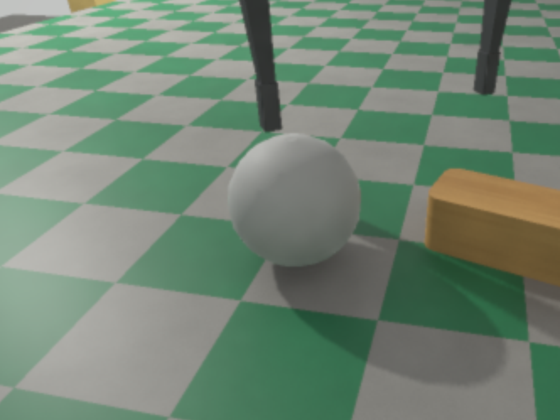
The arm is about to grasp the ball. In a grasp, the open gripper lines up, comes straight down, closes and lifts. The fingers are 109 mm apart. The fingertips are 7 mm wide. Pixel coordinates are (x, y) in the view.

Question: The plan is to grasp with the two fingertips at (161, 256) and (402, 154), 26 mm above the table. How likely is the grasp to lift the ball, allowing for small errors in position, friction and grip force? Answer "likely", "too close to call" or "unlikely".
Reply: likely
